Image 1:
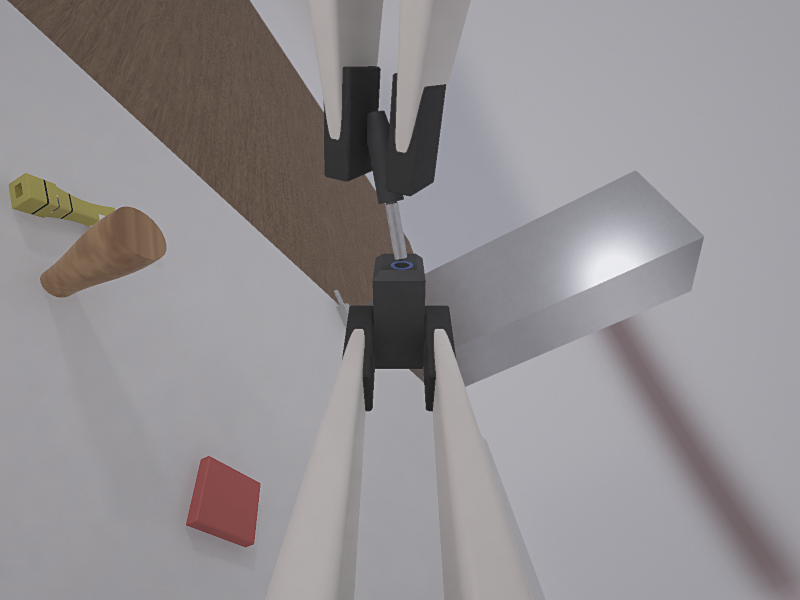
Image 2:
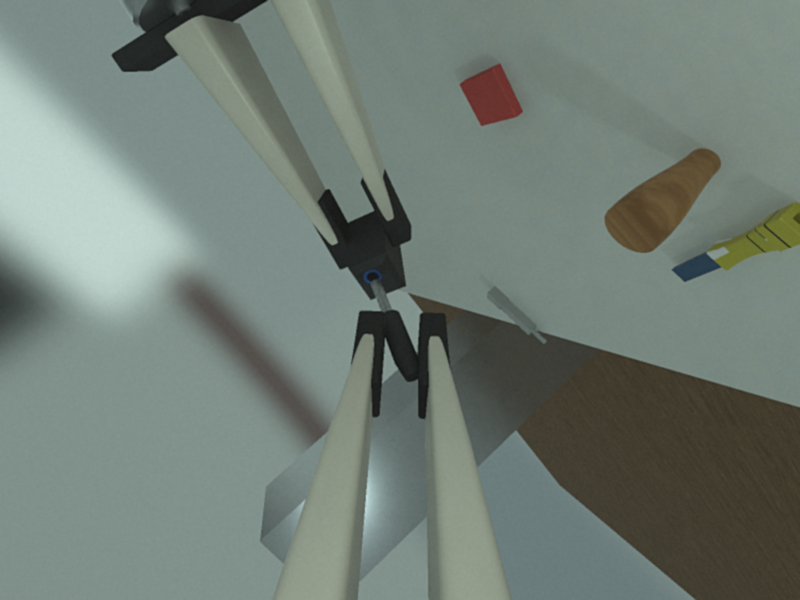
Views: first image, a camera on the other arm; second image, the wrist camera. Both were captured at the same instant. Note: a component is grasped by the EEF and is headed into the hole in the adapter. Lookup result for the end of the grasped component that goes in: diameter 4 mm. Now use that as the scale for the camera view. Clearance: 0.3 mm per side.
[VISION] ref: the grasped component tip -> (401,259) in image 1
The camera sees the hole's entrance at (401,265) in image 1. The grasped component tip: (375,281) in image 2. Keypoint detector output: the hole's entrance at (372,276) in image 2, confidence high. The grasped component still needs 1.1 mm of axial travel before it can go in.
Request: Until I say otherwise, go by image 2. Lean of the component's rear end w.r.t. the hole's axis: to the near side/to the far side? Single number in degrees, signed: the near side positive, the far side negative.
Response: -6
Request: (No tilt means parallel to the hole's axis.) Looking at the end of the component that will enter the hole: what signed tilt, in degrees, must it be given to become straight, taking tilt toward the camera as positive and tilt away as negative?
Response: -6°
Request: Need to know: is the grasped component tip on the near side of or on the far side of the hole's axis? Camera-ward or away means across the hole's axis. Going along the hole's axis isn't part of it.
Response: far side
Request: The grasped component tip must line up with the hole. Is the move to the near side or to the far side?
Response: near side
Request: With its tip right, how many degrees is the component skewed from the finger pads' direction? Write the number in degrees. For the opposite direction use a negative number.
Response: -20
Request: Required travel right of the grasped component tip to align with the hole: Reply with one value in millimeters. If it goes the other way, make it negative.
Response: -1.0
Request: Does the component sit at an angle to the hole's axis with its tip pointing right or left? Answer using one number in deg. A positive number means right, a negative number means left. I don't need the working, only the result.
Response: -13
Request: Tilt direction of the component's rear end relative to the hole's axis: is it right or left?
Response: right
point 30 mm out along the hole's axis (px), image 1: (402,165)
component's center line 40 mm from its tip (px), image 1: (377,124)
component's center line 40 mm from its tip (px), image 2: (409,368)
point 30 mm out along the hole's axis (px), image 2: (376,336)
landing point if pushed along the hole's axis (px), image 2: (375,280)
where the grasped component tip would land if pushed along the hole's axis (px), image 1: (401,262)
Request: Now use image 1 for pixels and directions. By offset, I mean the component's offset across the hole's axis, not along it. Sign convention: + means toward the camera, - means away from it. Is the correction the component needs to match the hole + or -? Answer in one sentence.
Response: The correction is +.
